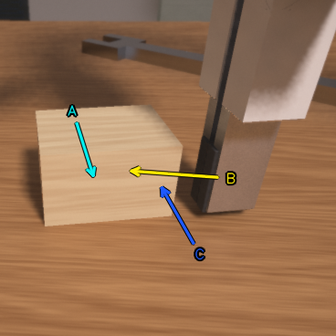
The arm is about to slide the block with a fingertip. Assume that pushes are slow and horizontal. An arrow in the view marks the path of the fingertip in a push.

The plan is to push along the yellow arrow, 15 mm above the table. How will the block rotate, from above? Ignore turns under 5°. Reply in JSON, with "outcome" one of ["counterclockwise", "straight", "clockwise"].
{"outcome": "straight"}
